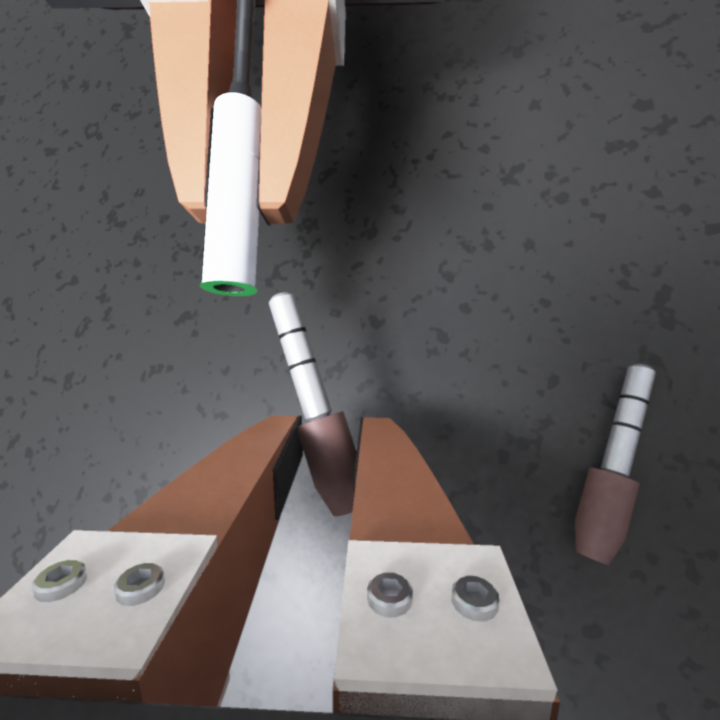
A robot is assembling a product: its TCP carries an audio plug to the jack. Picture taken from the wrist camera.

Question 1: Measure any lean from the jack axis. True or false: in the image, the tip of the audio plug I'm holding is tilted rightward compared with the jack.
False

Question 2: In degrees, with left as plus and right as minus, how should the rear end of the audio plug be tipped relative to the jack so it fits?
+19°

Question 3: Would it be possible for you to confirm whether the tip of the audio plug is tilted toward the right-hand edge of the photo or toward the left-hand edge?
It is tilted toward the left-hand edge.

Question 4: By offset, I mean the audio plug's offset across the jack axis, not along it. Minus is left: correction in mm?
-11.8 mm

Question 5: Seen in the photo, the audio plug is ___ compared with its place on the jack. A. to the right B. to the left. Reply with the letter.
A

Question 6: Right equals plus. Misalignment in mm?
11.8 mm
